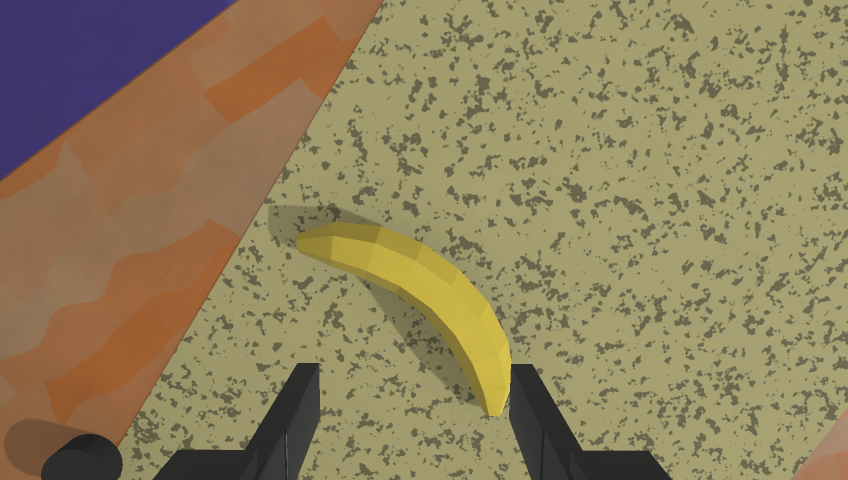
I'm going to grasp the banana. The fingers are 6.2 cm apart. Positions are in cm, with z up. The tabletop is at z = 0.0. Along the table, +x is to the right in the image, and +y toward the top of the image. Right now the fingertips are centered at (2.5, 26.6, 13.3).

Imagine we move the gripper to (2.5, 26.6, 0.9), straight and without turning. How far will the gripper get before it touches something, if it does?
About 10.5 cm

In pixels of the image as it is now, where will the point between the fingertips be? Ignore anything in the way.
(415, 294)
